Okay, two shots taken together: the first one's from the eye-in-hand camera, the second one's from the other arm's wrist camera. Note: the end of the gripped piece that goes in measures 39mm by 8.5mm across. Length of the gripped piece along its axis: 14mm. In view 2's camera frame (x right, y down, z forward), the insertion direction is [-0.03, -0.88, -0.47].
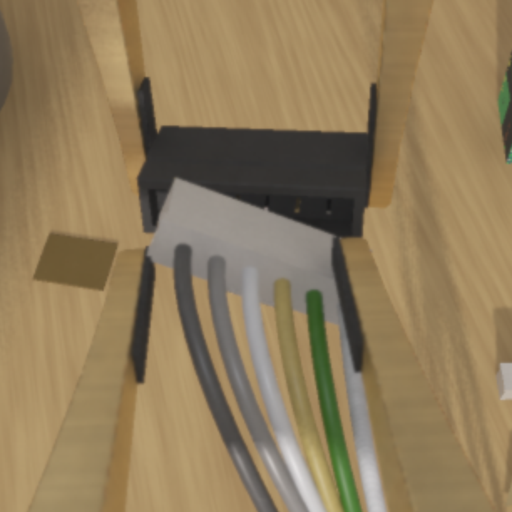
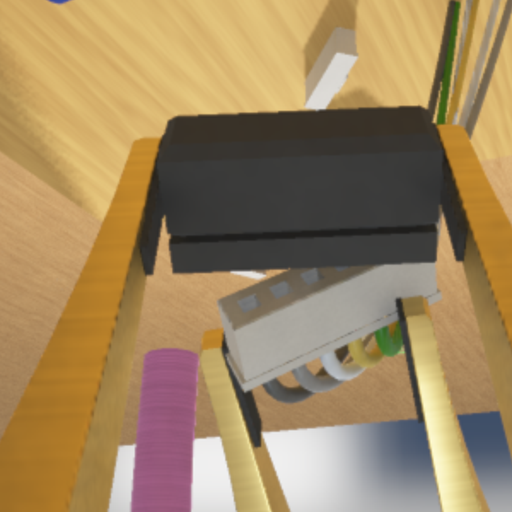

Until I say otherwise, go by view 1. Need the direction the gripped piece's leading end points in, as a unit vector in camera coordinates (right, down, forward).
[0.04, -0.56, 0.83]
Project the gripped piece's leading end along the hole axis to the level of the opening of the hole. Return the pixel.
[270, 213]
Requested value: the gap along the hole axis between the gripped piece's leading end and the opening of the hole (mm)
6
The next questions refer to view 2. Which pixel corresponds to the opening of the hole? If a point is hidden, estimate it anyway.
[303, 245]
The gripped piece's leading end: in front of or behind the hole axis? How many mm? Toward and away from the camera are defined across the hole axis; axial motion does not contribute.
0 mm
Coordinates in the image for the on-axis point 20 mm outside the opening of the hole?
[307, 331]
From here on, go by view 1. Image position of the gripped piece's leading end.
[266, 230]
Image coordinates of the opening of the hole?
[249, 212]
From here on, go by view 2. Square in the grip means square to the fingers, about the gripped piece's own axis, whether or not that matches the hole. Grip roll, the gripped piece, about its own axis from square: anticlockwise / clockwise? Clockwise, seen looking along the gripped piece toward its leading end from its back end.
clockwise
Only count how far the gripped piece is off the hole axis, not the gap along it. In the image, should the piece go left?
Yes
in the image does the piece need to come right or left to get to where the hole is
left
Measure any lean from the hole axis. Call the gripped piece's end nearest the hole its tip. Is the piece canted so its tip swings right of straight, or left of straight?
Left
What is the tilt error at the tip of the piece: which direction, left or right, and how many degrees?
Left, 5.6°
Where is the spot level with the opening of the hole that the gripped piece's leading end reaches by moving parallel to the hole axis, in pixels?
[326, 244]
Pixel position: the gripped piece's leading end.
[327, 269]
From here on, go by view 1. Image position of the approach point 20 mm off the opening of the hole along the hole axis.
[234, 278]
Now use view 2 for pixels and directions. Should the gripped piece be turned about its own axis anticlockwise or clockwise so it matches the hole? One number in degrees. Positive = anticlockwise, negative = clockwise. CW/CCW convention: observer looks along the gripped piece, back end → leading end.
24.2
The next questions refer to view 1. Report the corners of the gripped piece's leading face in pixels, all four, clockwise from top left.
[175, 176], [371, 248], [350, 280], [160, 213]
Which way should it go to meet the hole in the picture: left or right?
Left
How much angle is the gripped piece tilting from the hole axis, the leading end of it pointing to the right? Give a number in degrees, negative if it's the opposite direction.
-5.5
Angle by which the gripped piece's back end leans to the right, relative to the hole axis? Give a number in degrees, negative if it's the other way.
5.5
